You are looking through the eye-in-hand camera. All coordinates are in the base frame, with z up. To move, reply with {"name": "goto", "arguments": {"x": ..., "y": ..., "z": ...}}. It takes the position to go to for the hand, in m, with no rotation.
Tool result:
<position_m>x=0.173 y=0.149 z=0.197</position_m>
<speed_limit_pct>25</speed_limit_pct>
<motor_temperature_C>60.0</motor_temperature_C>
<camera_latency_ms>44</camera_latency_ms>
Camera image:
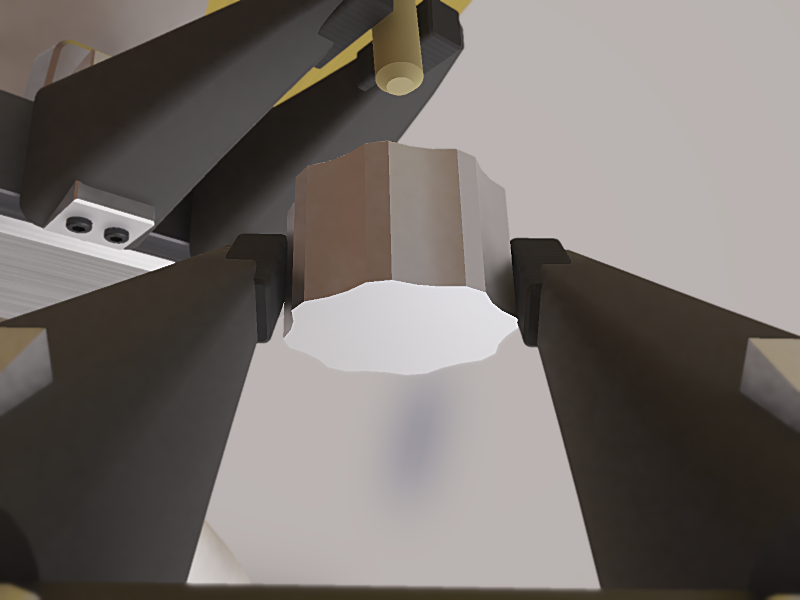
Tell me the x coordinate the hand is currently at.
0.173
